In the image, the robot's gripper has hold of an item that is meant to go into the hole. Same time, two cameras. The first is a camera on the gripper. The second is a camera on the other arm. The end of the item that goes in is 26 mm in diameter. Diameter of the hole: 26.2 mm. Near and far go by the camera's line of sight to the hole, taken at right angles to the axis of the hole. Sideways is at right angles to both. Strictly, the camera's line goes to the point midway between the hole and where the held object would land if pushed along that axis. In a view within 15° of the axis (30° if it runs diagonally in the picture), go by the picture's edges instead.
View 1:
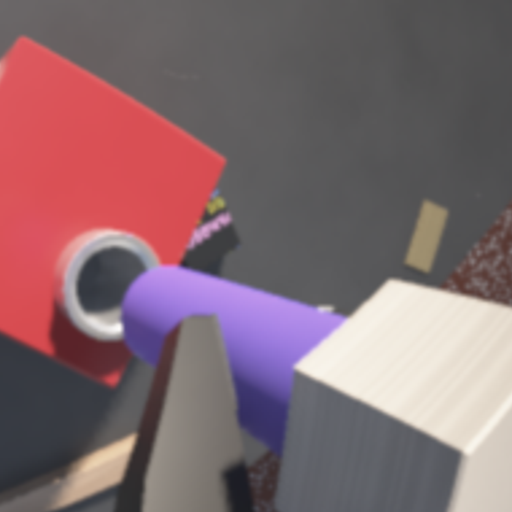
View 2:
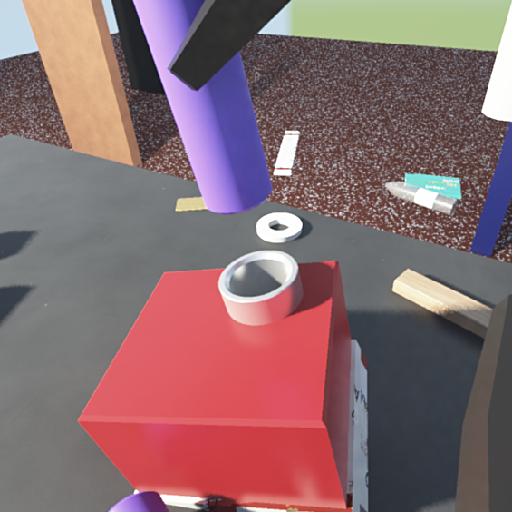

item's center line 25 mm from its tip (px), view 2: [221, 135]
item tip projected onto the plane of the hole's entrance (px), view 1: [116, 292]
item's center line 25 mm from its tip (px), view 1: [205, 334]
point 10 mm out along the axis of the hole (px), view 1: [126, 292]
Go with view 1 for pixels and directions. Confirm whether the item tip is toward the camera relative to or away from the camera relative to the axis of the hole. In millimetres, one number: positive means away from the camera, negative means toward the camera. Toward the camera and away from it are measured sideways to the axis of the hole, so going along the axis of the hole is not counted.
1
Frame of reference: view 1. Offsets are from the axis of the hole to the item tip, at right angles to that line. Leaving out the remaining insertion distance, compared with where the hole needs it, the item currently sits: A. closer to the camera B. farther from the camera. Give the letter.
B
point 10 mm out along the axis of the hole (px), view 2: [252, 255]
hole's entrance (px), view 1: [115, 286]
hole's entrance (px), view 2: [257, 273]
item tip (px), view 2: [240, 199]
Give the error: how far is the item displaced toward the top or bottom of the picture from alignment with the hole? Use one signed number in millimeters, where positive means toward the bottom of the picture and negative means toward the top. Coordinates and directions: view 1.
+1 mm
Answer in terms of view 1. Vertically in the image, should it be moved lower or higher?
Higher
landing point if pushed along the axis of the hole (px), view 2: [261, 271]
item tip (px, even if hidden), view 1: [161, 313]
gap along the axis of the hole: 35 mm
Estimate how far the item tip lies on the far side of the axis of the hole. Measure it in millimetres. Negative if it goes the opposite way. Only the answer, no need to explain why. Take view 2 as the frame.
1
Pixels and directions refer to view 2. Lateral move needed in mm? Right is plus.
-2 mm
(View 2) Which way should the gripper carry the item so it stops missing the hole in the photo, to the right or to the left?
It should carry it to the left.
